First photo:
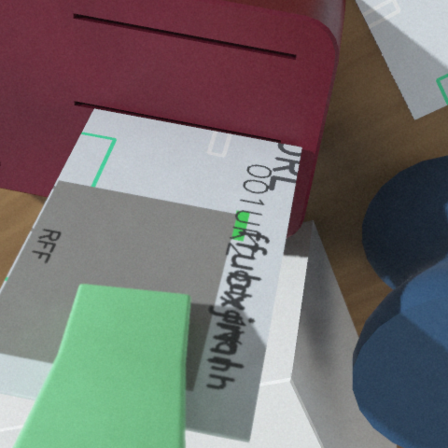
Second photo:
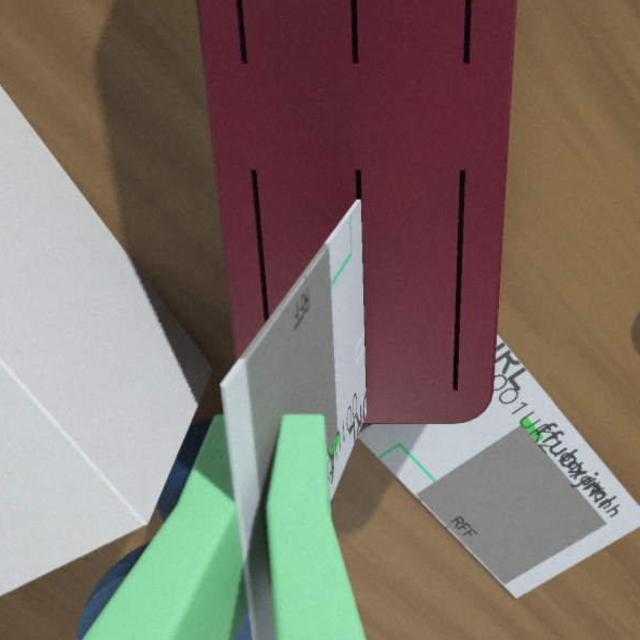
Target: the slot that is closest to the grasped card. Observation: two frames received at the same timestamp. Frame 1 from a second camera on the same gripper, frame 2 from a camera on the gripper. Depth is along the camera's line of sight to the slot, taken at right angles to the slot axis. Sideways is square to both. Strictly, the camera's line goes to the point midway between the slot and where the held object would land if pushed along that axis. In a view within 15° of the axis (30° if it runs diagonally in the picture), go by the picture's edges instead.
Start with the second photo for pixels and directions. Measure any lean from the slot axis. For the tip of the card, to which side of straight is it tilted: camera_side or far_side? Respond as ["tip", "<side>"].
["tip", "camera_side"]
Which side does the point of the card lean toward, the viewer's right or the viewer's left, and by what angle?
The viewer's right, 9°
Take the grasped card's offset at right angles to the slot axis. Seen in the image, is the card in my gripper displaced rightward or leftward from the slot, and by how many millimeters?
Rightward, 1 mm
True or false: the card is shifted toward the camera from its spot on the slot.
False
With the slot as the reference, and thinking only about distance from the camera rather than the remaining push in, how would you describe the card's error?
Further from the camera than the target
